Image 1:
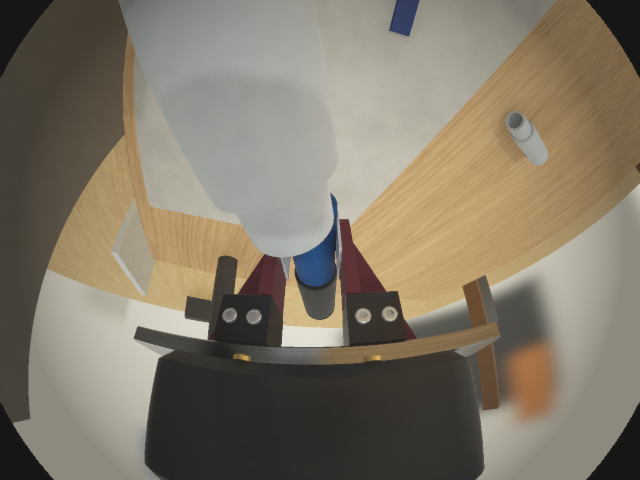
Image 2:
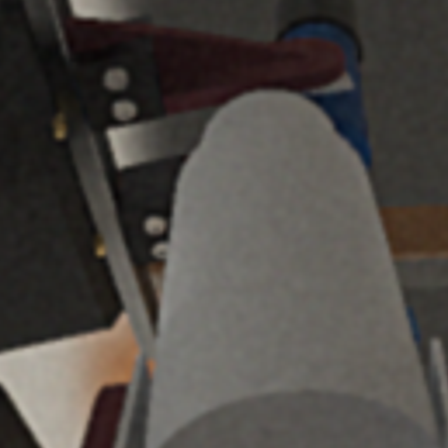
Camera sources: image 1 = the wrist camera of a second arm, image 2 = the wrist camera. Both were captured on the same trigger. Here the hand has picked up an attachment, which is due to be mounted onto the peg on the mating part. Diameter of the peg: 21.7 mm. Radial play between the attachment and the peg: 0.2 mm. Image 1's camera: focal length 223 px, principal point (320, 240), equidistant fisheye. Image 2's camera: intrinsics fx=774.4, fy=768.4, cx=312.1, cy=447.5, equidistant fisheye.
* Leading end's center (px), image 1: (290, 221)
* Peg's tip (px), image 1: (308, 202)
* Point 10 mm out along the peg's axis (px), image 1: (306, 181)
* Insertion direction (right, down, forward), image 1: [0.03, 0.56, 0.83]
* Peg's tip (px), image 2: (322, 164)
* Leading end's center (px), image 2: (269, 152)
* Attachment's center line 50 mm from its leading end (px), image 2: (279, 287)
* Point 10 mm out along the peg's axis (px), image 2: (323, 190)
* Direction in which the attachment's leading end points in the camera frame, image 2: [-0.08, -0.73, 0.67]
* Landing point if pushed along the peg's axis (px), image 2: (269, 147)
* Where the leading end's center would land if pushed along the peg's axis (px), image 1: (291, 225)
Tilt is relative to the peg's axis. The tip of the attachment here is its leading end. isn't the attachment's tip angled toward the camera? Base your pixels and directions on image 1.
yes
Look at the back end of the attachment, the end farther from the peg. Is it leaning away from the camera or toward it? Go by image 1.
Away
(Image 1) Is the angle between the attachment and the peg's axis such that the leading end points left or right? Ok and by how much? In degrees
Right, 6°
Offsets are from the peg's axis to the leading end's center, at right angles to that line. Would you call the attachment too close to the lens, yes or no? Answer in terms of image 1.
Yes
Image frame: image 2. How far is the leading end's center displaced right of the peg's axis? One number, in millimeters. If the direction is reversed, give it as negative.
-11
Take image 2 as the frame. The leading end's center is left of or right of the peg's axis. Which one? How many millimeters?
Left, 11 mm
